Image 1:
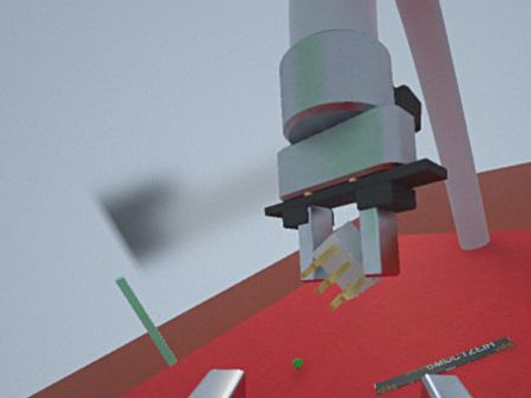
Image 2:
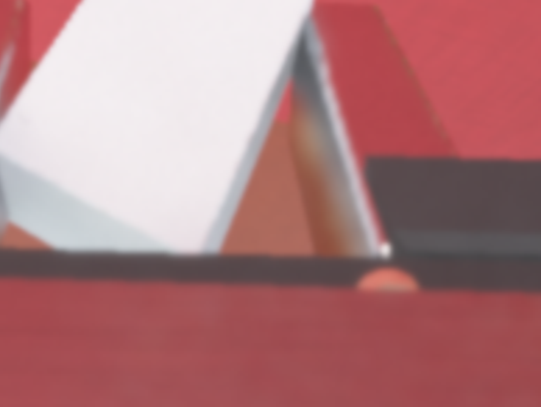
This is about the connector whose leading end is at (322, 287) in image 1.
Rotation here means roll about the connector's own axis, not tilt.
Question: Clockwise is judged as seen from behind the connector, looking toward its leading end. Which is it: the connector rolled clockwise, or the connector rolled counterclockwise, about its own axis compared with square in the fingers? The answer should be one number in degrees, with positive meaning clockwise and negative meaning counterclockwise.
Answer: 25

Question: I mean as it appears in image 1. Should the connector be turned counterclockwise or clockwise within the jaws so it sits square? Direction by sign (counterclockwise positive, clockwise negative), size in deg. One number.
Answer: -25

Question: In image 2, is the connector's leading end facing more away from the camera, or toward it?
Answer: away

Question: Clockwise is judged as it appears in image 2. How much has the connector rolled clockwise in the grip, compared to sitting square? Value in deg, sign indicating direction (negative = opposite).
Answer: 25
